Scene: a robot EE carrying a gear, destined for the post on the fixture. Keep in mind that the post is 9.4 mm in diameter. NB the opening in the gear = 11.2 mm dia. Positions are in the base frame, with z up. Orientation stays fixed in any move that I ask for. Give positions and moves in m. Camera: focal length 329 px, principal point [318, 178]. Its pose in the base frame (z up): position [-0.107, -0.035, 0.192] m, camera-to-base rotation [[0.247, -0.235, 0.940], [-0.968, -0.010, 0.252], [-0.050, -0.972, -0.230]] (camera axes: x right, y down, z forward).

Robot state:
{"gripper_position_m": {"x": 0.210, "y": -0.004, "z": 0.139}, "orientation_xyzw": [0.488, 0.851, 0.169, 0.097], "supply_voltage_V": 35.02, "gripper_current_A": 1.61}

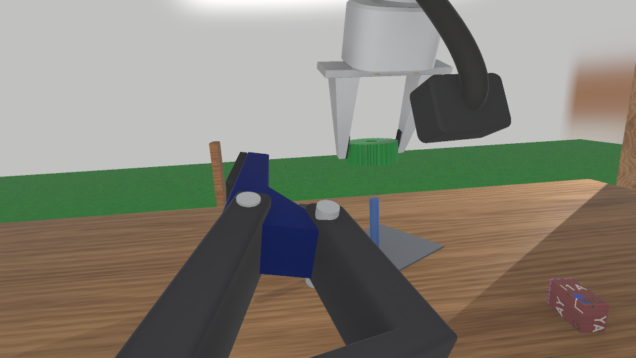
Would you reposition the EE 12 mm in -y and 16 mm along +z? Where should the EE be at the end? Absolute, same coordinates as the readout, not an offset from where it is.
{"x": 0.210, "y": -0.016, "z": 0.155}
